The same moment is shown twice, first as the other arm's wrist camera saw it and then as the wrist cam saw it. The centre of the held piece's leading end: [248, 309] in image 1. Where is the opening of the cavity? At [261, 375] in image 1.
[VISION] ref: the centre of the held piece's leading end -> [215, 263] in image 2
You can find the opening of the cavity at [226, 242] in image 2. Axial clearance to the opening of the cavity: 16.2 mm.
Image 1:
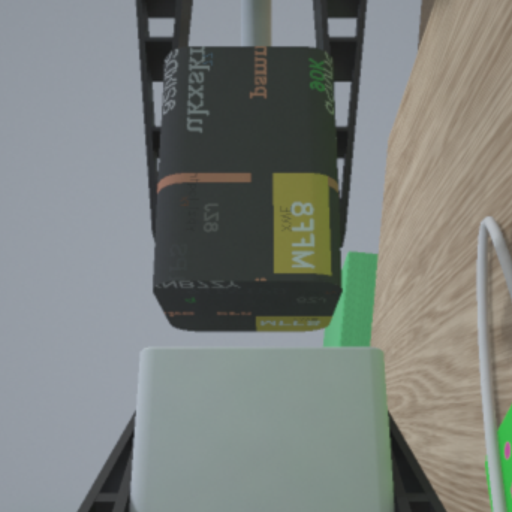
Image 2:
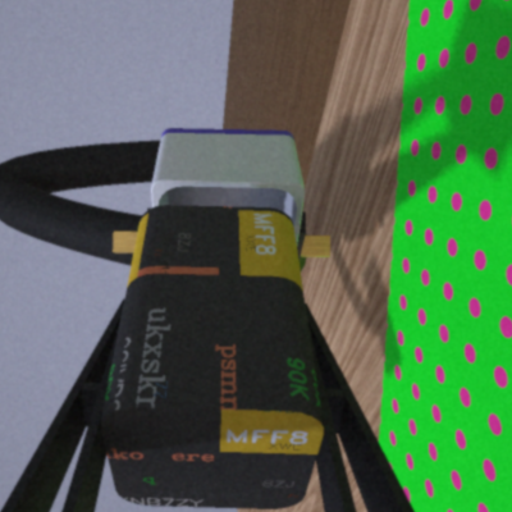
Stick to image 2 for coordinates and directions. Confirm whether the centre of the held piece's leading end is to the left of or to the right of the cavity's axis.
left

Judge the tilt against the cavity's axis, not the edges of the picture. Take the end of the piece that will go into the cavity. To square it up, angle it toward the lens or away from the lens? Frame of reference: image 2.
Away from the lens

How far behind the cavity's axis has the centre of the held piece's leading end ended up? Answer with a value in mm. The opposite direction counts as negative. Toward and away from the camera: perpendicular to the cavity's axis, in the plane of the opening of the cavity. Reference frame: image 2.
-6.3
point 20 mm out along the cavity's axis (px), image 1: [261, 283]
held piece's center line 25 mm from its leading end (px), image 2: [213, 341]
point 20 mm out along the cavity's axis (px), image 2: [226, 291]
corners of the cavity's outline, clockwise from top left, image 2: [156, 185], [299, 188], [285, 292], [162, 289]
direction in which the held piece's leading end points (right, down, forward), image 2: [0.02, -0.65, 0.76]
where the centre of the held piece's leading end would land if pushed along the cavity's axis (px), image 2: [216, 225]
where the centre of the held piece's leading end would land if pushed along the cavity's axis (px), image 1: [248, 382]

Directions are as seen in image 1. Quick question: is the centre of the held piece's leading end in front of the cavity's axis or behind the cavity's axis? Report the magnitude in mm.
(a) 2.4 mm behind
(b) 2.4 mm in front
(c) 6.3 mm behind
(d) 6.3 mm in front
c
